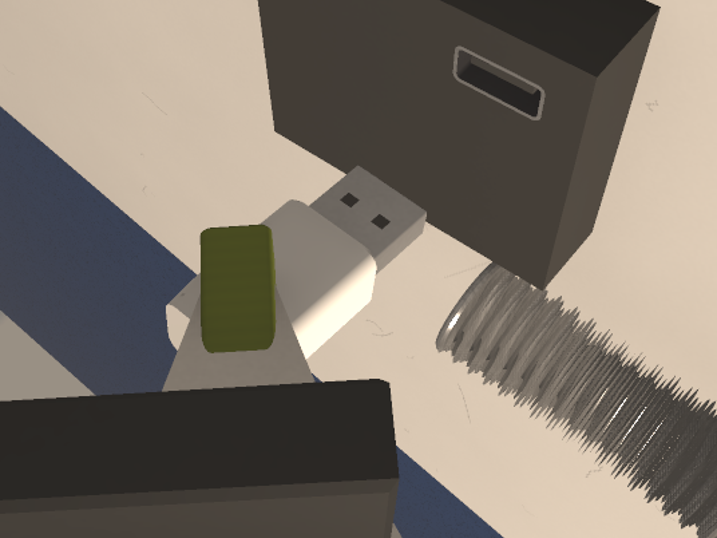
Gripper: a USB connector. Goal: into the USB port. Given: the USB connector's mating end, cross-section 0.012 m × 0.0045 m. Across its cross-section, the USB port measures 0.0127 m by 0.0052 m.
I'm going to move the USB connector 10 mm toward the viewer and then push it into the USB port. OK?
No. Swing the USB connector's tail end 5° to the right and 5° away from the viewer, pivoting on its tip. Roll it 2° anticlockwise, as seen from its tail end. Then make that move, and guide it straight in.
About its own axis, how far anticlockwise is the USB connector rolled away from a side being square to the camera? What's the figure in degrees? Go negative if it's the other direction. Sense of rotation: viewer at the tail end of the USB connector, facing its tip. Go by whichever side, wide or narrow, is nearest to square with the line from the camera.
25
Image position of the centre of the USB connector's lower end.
(390, 198)
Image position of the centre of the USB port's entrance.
(497, 83)
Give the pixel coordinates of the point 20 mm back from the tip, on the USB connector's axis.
(290, 284)
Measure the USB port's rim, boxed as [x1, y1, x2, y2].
[456, 47, 542, 118]
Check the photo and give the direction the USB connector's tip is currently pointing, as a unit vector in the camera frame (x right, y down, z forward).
[0.69, -0.61, 0.40]
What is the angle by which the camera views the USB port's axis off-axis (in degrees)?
53°
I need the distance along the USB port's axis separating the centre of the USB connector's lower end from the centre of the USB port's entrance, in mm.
17 mm
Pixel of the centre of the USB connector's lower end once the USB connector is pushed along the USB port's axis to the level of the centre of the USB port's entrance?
(467, 117)
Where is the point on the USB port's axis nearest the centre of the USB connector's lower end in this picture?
(416, 168)
